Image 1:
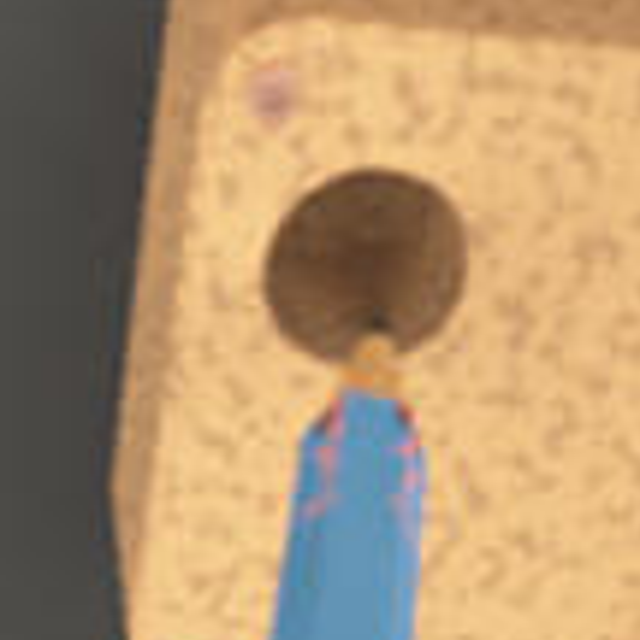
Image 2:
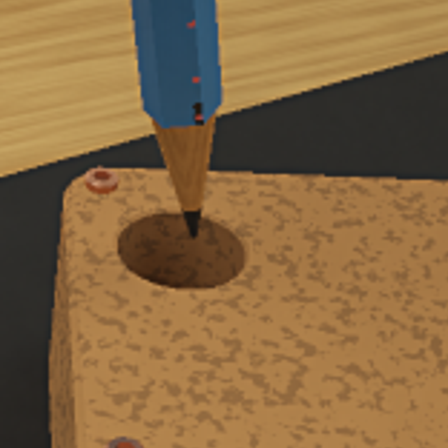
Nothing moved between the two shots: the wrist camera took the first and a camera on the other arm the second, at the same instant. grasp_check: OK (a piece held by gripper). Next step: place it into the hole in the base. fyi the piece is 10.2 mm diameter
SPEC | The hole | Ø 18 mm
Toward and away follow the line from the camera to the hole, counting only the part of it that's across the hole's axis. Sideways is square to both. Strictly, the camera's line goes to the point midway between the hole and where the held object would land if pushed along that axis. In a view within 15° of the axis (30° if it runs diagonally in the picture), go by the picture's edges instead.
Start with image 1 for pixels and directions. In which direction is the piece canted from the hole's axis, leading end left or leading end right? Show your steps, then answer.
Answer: Leading end at (379, 321)
30 mm back along its center line: (358, 501)
If it were straight, that would be at (437, 495)
The difference has a component of 77.3 px left
At about 13.41 px/mm, that's 77.3 / 13.41 = 5.8 mm
Its tail end leans asin(5.8 / 30) = 11° that way, so its leading end points right
Answer: right
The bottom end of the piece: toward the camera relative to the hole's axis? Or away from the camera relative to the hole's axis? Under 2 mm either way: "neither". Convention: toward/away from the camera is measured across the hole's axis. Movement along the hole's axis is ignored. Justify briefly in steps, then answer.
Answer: Image 1: leading end at (379, 321), hole at (367, 274)
Image 2: leading end at (194, 235), hole at (181, 247)
Let g be the gap along the axis, d the offset away from image 1's camera, and s the offset to the right in image 1
s ≈ -0.3 mm
In image 1 it looks 4.0 mm out along the axis: 0.43 g + 0.9 d = 4.0
In image 2 it looks 1.9 mm out along the axis: 0.8 g - 0.47 d + 0.37 s = 1.9
Solving: g = 4.0 mm, d = 2.5 mm
Answer: away
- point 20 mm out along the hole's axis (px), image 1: (402, 380)
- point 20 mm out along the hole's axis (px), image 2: (200, 127)
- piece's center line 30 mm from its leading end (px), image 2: (177, 51)
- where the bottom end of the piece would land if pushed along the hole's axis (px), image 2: (190, 258)
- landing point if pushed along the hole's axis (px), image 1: (372, 301)
